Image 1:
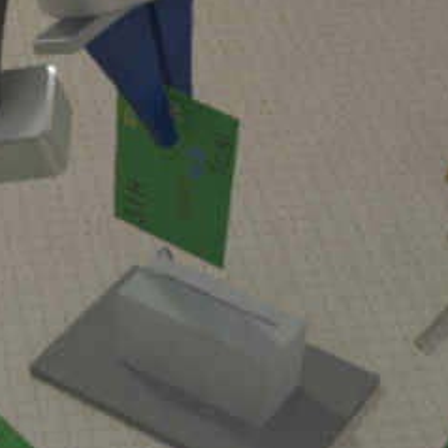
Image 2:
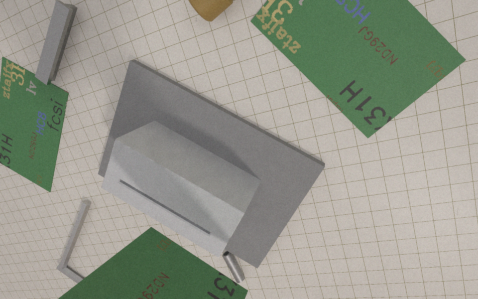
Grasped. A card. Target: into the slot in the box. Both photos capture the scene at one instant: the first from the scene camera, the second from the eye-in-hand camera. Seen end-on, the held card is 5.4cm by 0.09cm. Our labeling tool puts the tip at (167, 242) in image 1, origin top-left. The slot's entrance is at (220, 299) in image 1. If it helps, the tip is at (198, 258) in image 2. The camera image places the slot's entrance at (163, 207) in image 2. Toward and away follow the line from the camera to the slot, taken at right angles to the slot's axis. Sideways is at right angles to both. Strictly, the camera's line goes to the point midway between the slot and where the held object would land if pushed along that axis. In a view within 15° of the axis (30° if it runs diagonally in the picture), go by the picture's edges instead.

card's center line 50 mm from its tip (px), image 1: (173, 158)
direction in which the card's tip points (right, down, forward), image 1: [0.06, 0.62, 0.78]
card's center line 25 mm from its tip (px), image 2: (173, 290)
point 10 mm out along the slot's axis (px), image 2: (153, 217)
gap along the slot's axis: 15.0 mm
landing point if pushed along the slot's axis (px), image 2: (209, 239)
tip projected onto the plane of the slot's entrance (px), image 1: (164, 269)

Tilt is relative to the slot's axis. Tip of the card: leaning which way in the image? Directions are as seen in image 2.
Right

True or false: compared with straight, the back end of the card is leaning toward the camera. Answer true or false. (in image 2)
true
